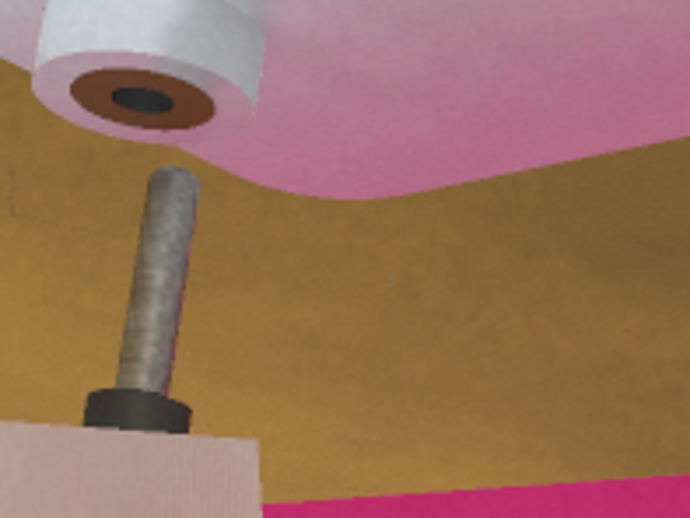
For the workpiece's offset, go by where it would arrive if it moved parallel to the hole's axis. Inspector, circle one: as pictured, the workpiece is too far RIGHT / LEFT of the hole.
Right
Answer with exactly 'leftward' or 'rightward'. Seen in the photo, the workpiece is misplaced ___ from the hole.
rightward
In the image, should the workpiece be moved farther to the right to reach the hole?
No
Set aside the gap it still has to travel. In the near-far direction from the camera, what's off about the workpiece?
It's too far from the camera.
